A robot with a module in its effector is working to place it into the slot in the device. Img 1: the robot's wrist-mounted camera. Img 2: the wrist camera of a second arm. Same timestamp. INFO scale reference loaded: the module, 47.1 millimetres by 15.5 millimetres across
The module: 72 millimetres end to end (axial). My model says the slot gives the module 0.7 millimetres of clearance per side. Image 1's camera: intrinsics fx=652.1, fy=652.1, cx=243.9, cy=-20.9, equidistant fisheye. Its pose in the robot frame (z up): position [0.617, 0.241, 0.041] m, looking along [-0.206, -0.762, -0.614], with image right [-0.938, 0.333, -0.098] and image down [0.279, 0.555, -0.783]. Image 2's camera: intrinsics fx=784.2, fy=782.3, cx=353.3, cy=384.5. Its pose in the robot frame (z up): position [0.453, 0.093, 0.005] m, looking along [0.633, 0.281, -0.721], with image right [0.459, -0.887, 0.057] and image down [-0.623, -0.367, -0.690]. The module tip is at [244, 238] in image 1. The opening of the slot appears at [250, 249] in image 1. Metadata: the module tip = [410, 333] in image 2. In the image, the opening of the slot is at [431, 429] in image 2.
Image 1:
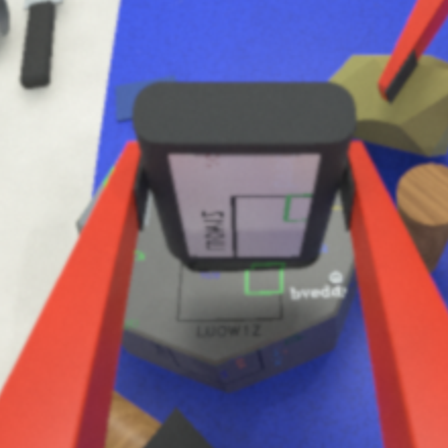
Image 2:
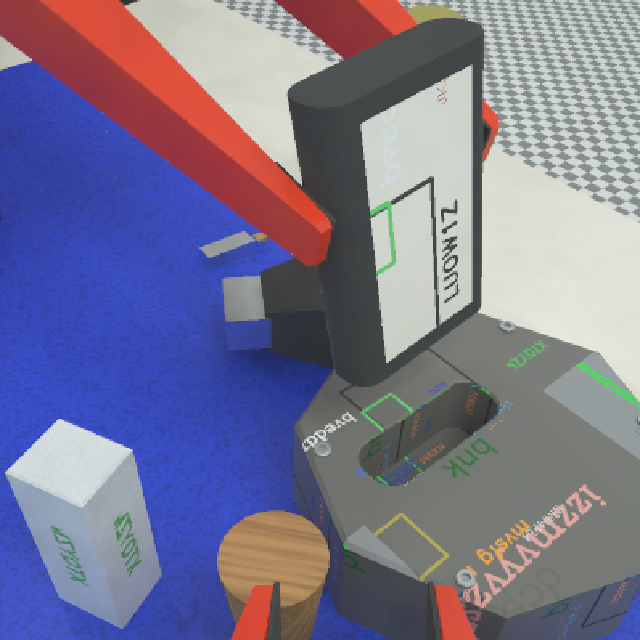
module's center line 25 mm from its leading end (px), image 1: [244, 205]
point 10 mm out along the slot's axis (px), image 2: [435, 406]
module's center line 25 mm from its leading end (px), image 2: [404, 255]
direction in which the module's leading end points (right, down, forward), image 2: [0.11, 0.71, 0.69]
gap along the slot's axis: 29.3 mm
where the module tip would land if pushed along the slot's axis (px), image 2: [399, 407]
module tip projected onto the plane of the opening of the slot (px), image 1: [252, 279]
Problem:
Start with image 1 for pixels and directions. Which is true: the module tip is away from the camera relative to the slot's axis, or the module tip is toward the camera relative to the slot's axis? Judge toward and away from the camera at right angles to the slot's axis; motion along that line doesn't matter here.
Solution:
toward
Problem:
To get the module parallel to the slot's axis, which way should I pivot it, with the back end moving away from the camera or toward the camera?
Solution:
away
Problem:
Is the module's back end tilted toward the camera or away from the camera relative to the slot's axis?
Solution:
toward
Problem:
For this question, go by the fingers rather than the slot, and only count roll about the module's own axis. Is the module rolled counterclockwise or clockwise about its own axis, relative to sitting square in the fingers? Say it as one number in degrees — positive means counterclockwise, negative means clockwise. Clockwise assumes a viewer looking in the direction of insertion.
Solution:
0
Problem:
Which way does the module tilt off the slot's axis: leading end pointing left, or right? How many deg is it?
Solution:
4° left
